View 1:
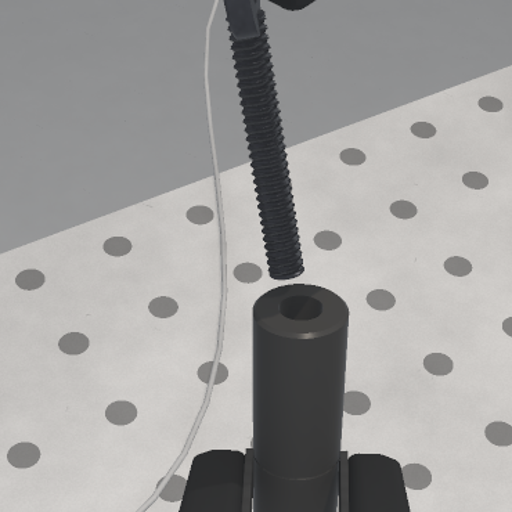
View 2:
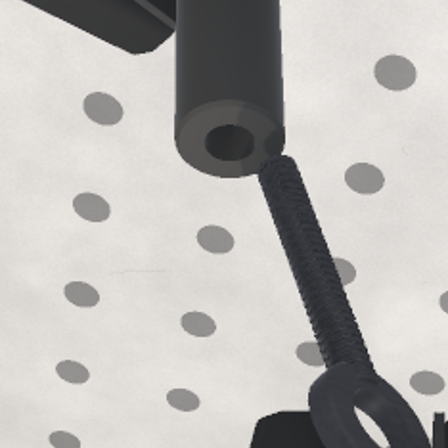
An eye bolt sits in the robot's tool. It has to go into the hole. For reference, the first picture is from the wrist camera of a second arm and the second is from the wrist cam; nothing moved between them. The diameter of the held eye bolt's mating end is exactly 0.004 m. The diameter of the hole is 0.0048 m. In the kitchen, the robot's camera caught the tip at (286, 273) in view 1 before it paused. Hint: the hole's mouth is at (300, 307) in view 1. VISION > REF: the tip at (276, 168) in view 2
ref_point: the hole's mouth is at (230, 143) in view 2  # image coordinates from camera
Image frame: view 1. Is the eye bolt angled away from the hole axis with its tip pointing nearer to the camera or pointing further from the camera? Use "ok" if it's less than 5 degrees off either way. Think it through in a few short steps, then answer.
If it were straight, the eye bolt would be seen about 59° from end-on
It's seen about 69° from end-on
Its back end leans 69 - 59 = 10° further from the camera, so its tip points nearer to the camera
Final answer: Nearer

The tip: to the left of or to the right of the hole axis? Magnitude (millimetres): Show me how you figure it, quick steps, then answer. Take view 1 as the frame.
Tip at (286, 273), hole at (300, 307)
Gap along the axis ≈ 1.5 mm
Pushed straight in, it lands at (286, 285)
Its miss has a component of 14.5 px to the left
Scale that way ≈ 9.3 px/mm
Offset = 14.5 / 9.3 = 1.6 mm
Final answer: Left, 1.6 mm

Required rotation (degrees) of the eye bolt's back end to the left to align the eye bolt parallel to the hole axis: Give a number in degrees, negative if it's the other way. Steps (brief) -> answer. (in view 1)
Tip at (286, 273)
20 mm back along its center line: (256, 83)
If it were straight, that would be at (290, 92)
The difference has a component of 34.6 px to the left
At about 10.25 px/mm, that's 34.6 / 10.25 = 3.4 mm
Its back end leans asin(3.4 / 20) = 10° that way, so its tip points to the right
Final answer: -10

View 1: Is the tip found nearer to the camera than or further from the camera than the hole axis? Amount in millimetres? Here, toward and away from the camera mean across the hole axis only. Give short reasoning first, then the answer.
View 1: tip at (286, 273), hole at (300, 307)
View 2: tip at (276, 168), hole at (230, 143)
Let g be the gap along the axis, d the offset away from view 1's camera, and s the offset to the right in view 1
s ≈ -1.6 mm
In view 1 it looks 3.6 mm out along the axis: 0.84 g + 0.55 d = 3.6
In view 2 it looks 4.3 mm across the axis (right is positive): 0.74 d - 0.67 s = 4.3
Solving: g = 1.4 mm, d = 4.4 mm
Final answer: Further, 4.4 mm
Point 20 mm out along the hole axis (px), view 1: (305, 127)
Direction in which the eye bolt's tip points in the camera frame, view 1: [0.16, 0.83, 0.53]
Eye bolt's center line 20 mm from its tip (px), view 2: (336, 332)
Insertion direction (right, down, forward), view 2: [-0.06, -0.84, 0.53]
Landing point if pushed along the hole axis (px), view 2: (275, 156)
